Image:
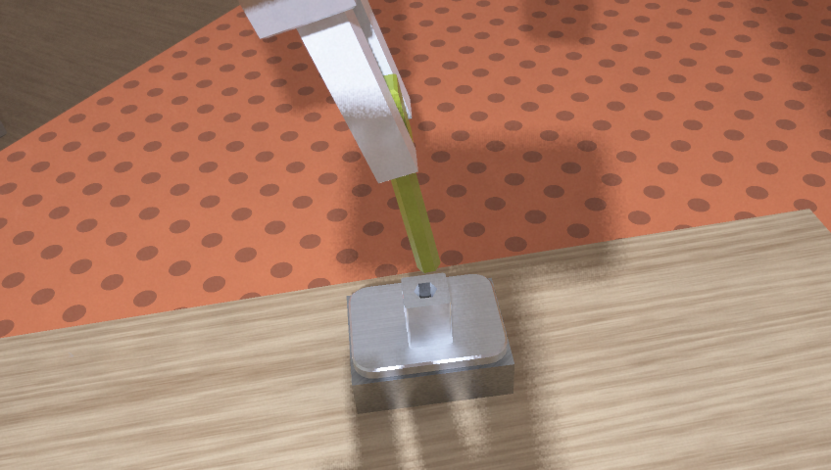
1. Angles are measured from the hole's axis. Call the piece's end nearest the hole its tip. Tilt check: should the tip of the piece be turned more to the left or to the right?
left
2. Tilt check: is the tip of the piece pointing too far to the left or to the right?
right
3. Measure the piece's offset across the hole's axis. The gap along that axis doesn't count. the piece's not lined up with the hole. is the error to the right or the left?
to the right
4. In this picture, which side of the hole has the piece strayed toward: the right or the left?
It has strayed toward the right.
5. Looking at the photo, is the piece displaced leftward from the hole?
No
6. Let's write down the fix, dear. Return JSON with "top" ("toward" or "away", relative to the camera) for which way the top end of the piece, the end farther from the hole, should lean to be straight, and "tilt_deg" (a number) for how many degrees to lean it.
{"top": "toward", "tilt_deg": 3}
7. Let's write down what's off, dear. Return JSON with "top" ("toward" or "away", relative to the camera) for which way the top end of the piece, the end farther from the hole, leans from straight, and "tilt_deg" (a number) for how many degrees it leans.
{"top": "away", "tilt_deg": 3}
